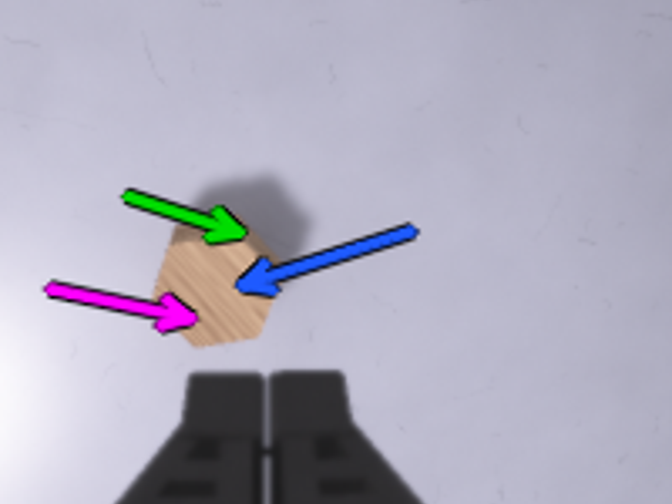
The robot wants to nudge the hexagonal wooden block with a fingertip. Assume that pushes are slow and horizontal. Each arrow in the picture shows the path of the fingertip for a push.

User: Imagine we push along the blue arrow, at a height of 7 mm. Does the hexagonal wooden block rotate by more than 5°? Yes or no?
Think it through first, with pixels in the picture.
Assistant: The push goes from (411, 231) to (243, 284).
In the picture, it goes mostly left.
The center of mass is at (216, 281).
The push's line passes below the center of mass.
Pushing left, below the center of mass, turns it clockwise.
Answer: Yes
